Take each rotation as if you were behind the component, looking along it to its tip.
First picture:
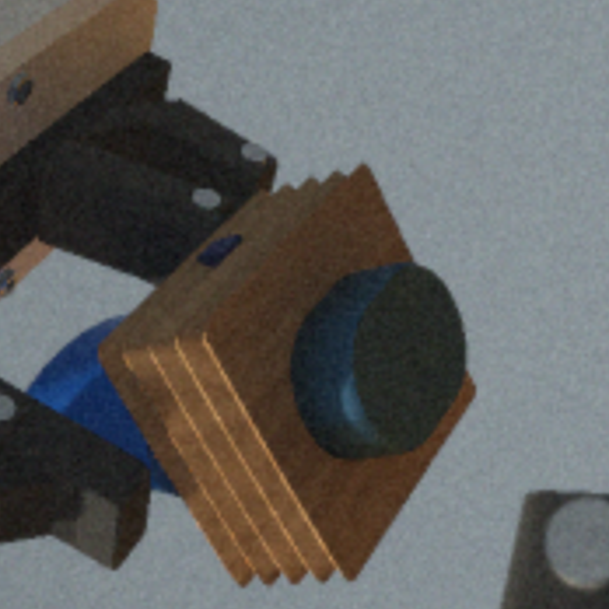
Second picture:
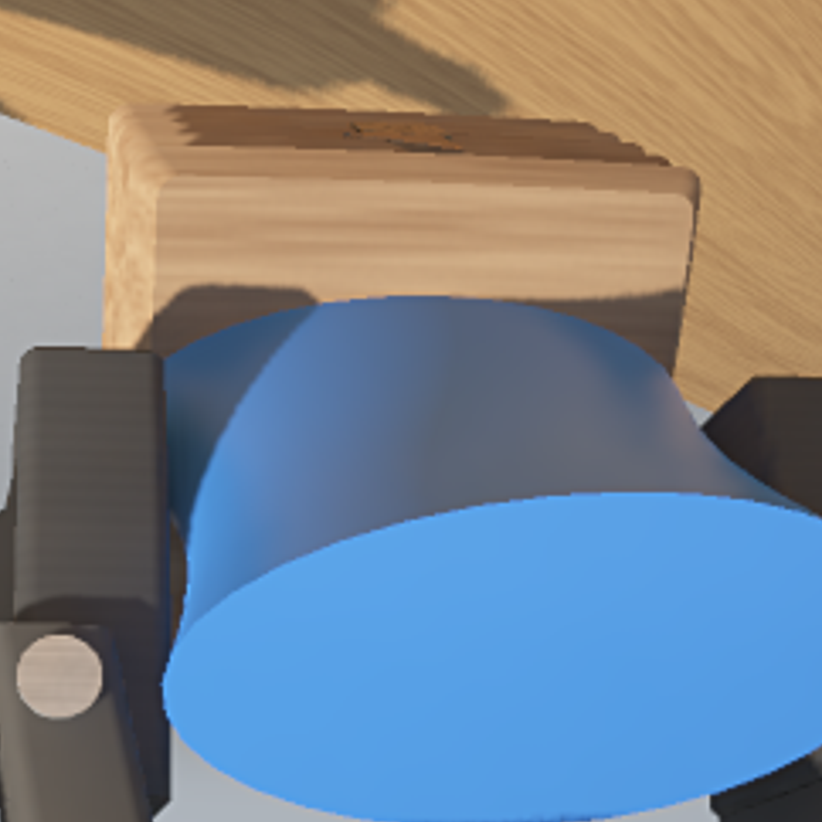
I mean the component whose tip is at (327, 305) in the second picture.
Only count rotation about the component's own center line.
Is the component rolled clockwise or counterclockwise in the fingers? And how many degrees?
Counterclockwise, 2°
